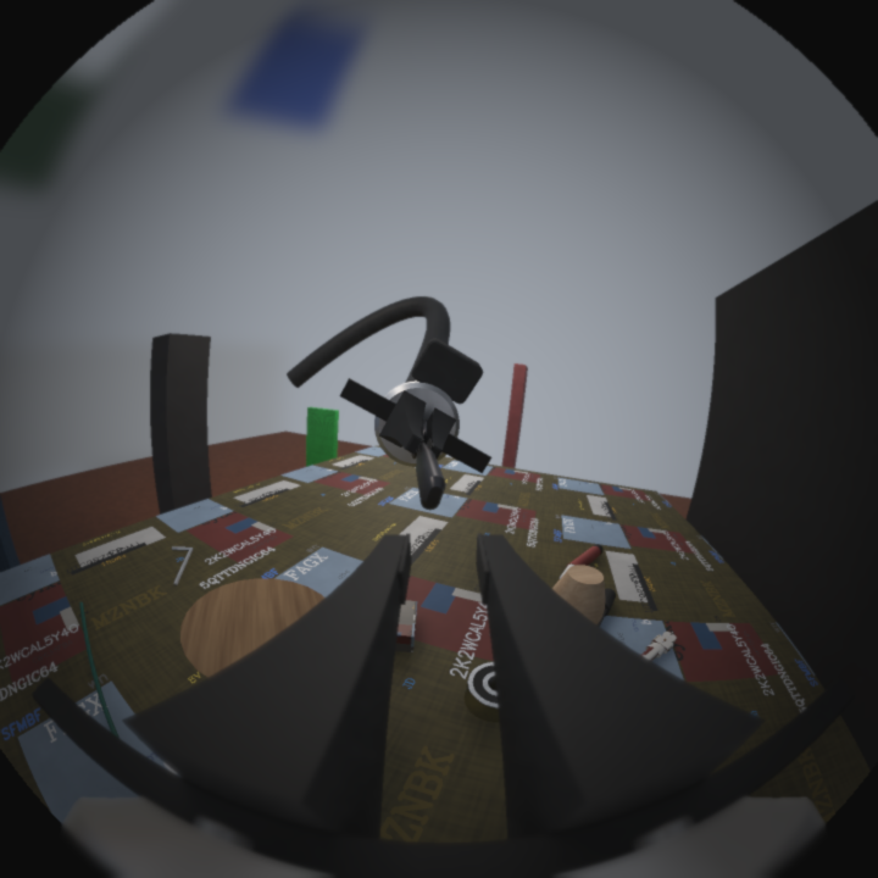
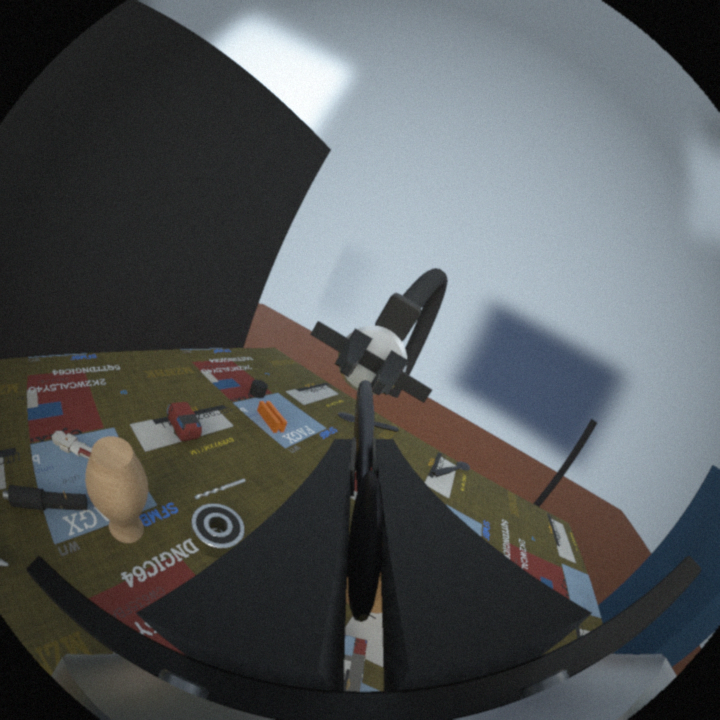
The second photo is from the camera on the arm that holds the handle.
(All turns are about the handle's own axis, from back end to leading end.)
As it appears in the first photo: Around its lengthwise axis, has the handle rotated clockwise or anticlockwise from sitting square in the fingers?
Anticlockwise
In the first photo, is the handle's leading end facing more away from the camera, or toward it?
Toward
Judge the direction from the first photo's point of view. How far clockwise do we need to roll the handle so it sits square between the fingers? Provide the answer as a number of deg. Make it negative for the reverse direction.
+11
